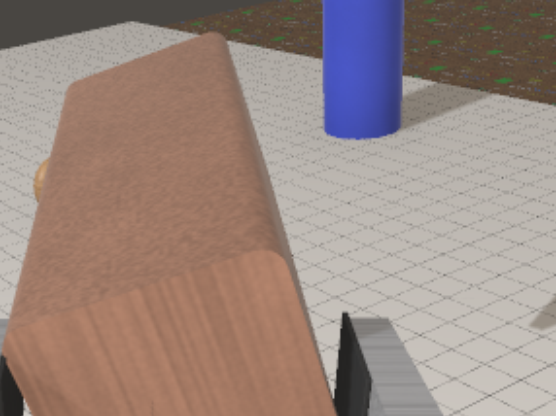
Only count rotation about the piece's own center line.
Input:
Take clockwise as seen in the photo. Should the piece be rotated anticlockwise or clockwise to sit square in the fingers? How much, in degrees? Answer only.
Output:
clockwise, 19.7°
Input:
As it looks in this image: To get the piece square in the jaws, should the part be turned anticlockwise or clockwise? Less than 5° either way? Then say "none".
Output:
clockwise
